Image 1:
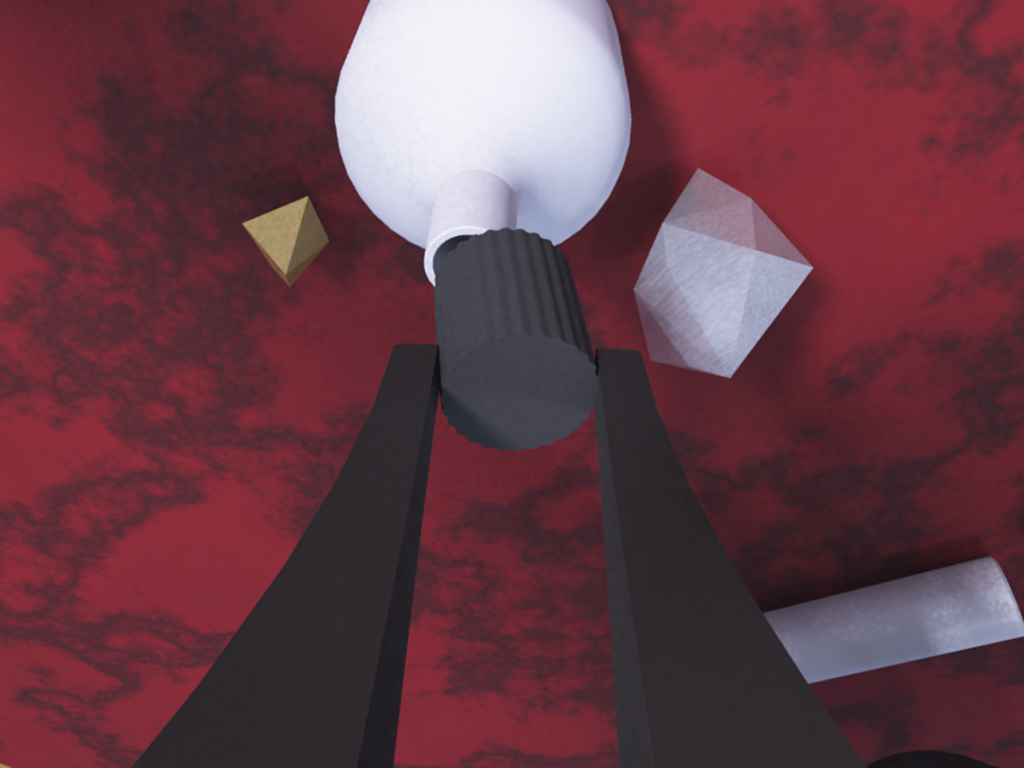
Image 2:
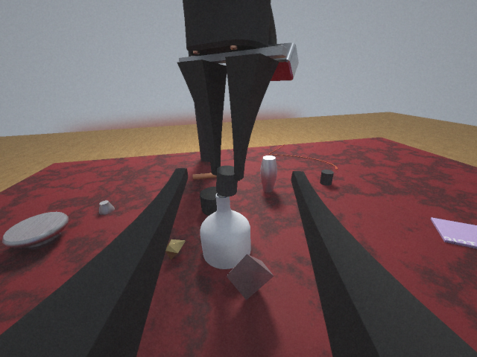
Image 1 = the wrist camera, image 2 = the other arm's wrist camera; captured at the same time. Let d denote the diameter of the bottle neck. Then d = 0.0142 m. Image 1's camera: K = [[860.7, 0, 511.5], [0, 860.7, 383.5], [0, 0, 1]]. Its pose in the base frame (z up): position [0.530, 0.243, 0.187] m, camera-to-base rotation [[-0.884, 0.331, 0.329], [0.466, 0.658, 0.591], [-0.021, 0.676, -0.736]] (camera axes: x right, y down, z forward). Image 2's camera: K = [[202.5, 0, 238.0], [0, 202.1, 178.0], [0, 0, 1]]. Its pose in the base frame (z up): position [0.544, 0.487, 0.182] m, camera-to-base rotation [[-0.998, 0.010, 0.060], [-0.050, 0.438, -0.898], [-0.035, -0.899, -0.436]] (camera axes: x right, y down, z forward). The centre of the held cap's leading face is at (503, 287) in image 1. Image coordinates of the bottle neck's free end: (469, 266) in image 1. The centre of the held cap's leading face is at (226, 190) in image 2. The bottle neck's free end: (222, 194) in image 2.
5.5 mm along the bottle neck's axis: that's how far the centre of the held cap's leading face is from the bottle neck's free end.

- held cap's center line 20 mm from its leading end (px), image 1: (517, 376)
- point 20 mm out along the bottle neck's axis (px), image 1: (461, 349)
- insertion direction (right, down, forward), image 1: [0.02, -0.68, 0.74]
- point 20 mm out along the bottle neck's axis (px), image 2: (221, 177)
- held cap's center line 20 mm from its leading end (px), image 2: (227, 173)
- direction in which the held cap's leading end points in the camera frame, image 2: [-0.07, 0.87, 0.49]
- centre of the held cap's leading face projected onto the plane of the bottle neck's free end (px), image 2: (226, 195)
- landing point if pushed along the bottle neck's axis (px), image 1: (504, 266)
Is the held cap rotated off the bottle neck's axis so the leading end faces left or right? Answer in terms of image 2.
left
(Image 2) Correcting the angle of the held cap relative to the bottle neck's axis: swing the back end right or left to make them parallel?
left
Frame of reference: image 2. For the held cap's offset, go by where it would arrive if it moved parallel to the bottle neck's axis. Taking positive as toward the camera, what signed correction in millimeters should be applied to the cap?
-3.2 mm
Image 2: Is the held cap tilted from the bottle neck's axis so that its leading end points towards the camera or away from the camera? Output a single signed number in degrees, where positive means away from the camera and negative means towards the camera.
4
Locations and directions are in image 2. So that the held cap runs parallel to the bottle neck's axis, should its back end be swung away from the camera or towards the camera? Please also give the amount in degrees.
away, 4°
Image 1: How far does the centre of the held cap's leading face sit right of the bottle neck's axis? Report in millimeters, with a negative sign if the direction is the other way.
5.4
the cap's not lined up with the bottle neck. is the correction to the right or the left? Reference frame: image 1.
to the left
